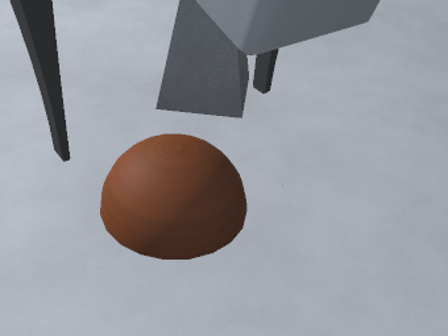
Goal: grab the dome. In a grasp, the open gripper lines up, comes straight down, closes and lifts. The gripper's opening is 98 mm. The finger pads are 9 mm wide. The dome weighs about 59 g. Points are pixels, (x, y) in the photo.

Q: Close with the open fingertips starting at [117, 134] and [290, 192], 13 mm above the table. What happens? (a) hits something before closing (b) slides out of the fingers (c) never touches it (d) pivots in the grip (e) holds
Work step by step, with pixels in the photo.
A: Way in: clear.
The fingers overlap it by 17 mm from their tips.
They meet a corner or a slope.
That's too steep for friction to hold.
Answer: b
